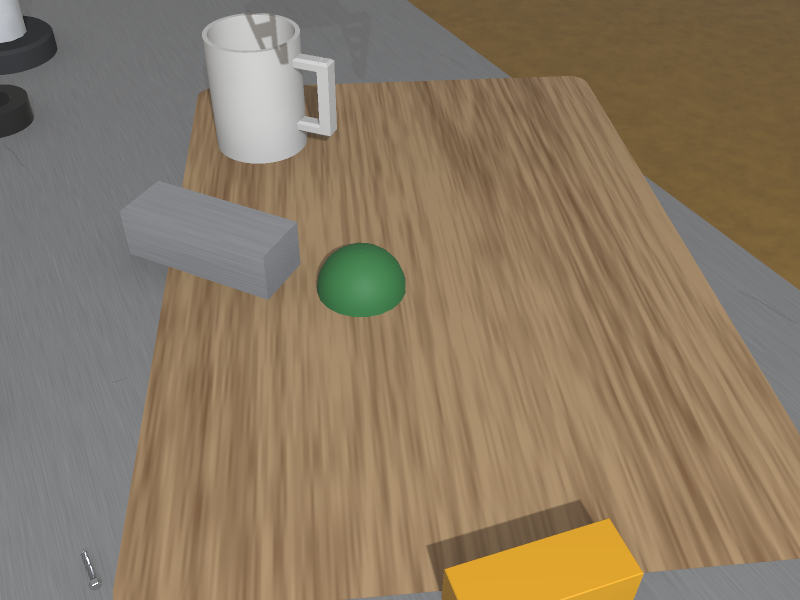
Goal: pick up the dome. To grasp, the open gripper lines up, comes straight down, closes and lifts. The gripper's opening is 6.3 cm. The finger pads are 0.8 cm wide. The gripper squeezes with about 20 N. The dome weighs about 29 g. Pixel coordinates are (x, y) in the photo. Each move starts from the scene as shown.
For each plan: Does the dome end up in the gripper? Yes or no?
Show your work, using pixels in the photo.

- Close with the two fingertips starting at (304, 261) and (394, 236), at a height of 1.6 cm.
Way in: clear.
The fingers overlap it by 0.7 cm from their tips.
They meet a corner or a slope.
That's too steep for friction to hold.
Answer: No

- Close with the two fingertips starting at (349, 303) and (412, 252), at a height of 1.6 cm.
Way in: clear.
The fingers overlap it by 0.9 cm from their tips.
They meet a corner or a slope.
That's too steep for friction to hold.
Answer: No
